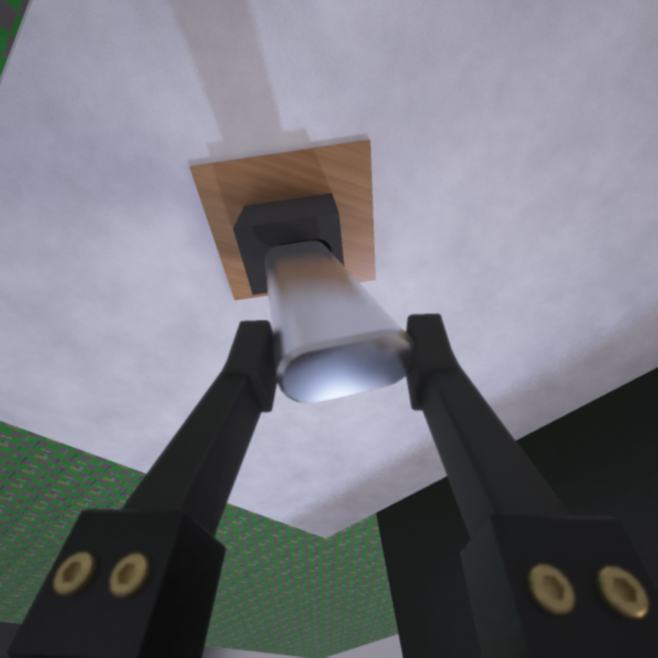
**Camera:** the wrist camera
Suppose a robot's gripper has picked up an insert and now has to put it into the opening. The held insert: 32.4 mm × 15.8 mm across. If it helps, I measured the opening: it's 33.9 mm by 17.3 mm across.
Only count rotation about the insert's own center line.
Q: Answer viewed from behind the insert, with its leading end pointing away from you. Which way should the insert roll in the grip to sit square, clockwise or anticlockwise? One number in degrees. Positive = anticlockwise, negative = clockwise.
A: -2
